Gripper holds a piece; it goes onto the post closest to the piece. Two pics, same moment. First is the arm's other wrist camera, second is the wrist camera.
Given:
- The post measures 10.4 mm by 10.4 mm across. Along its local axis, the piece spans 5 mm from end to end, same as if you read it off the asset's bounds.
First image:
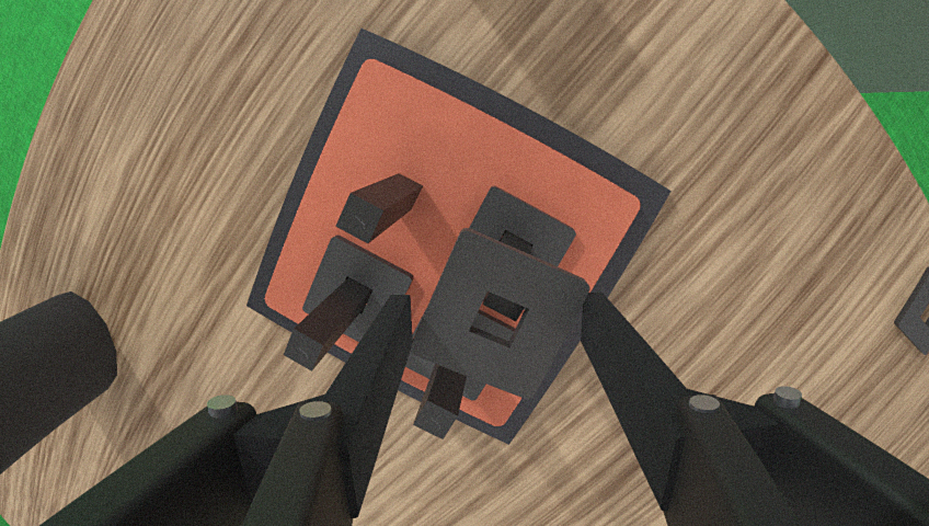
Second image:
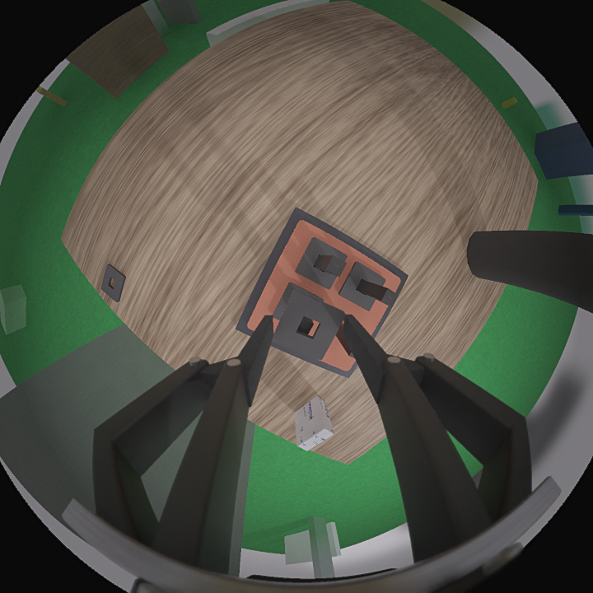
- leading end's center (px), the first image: [498, 314]
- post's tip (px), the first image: [508, 297]
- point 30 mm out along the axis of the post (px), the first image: [505, 343]
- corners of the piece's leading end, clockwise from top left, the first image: [463, 225], [588, 280], [529, 392], [410, 345]
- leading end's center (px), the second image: [308, 325]
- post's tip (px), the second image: [303, 327]
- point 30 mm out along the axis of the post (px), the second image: [308, 346]
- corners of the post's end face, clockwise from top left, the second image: [300, 317], [314, 324], [306, 337], [292, 330]
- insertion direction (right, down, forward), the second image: [-0.05, -0.21, 0.98]
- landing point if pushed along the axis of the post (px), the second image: [307, 323]
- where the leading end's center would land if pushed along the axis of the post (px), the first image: [499, 308]

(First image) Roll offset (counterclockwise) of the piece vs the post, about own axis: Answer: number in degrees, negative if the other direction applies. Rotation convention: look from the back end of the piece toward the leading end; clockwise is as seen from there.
4

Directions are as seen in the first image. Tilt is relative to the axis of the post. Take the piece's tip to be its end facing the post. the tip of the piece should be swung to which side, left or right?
right

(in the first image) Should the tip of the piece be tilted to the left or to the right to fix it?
The tip should be tilted to the right.

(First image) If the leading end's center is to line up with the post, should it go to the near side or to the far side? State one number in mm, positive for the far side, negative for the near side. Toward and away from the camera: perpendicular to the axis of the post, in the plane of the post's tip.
-3

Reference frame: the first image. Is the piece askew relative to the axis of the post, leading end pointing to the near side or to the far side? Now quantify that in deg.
far side, 2 deg

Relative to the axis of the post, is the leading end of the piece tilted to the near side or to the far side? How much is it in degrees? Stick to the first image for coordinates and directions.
far side, 2 deg

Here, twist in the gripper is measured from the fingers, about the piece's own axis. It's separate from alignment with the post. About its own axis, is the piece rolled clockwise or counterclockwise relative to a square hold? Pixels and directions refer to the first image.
clockwise
